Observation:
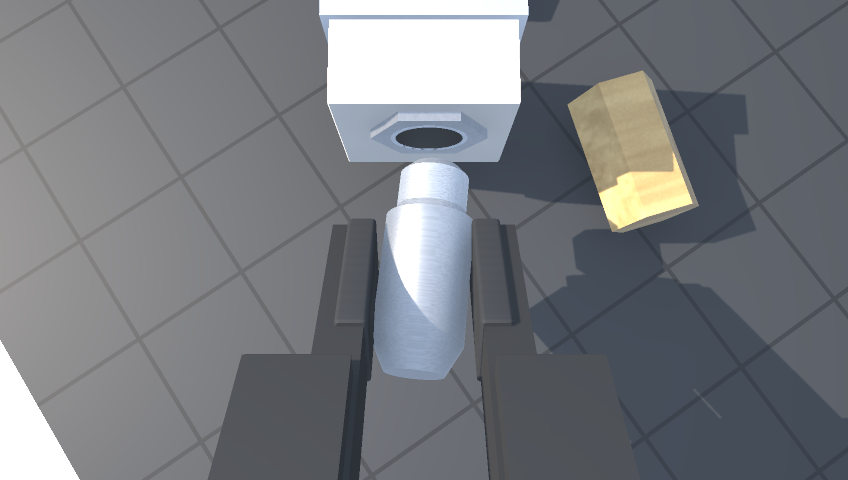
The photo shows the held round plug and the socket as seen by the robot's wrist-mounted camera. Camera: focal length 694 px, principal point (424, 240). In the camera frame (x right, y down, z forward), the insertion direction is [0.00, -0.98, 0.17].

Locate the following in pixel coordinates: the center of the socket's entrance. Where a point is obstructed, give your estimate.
(429, 138)
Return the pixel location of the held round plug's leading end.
(435, 168)
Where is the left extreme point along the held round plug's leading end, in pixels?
(412, 166)
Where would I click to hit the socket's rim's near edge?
(428, 127)
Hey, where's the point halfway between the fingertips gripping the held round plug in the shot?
(424, 248)
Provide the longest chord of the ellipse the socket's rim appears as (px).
67 px
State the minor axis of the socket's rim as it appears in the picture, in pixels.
21 px
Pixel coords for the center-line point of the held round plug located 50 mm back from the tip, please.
(414, 370)
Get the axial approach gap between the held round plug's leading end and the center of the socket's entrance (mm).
8.6 mm
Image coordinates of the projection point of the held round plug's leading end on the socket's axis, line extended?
(429, 171)
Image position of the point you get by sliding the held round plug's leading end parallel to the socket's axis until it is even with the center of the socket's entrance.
(435, 135)
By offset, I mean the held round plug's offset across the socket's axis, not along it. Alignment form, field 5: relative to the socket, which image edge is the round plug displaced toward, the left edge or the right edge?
Right edge
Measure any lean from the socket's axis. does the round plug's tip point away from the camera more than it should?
yes
